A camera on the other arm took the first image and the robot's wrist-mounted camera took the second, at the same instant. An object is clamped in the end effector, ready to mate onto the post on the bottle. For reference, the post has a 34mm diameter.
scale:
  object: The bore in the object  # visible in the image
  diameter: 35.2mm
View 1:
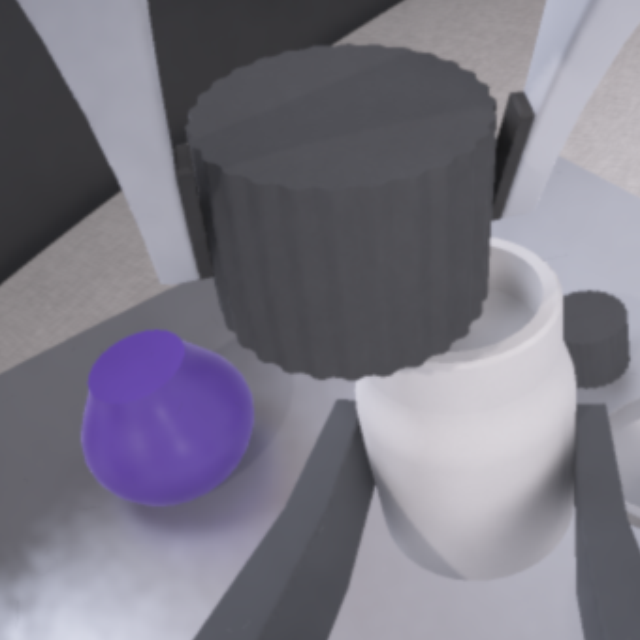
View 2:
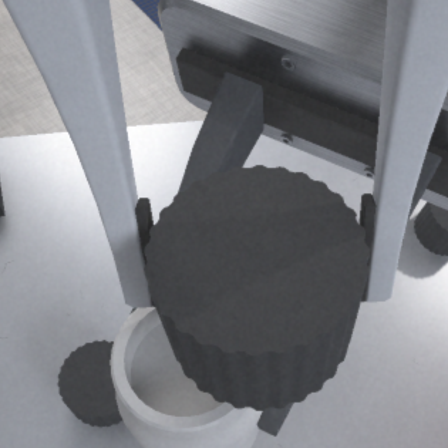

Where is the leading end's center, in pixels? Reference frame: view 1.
[353, 282]
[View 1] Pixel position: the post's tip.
[455, 292]
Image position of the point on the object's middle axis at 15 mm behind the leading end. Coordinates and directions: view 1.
[346, 194]
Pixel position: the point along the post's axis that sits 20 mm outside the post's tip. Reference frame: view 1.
[445, 184]
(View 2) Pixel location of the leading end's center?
[261, 322]
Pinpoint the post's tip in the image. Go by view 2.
[187, 354]
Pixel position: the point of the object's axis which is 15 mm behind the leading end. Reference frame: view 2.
[259, 288]
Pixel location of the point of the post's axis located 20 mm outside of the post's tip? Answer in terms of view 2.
[179, 321]
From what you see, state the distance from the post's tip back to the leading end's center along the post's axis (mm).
10
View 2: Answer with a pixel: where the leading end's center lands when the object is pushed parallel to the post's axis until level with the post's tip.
[259, 338]
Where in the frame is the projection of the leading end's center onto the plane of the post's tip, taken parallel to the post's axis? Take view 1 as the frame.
[363, 335]
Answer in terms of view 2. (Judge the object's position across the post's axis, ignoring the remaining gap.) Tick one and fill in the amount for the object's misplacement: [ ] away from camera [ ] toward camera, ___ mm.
Away from camera, 3 mm
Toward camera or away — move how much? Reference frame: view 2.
3 mm toward the camera.
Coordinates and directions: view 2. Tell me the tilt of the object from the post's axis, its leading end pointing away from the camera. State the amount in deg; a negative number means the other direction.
-4
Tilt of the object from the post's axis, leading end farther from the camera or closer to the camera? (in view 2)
Closer
